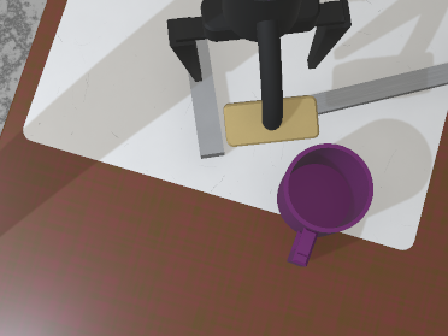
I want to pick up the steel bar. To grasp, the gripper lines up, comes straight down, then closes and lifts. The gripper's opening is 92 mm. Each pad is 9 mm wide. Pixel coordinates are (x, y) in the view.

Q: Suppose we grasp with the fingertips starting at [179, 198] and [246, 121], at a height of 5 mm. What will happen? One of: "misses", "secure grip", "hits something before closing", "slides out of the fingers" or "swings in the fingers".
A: slides out of the fingers
